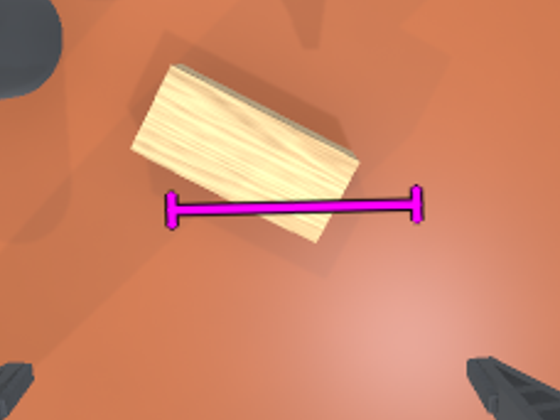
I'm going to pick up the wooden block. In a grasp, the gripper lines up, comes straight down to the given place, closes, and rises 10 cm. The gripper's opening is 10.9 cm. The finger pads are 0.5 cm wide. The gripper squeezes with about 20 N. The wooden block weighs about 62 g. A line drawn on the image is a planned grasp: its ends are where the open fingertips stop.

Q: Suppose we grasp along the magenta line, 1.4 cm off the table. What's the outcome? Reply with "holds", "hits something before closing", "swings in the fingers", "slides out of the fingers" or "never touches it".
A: slides out of the fingers
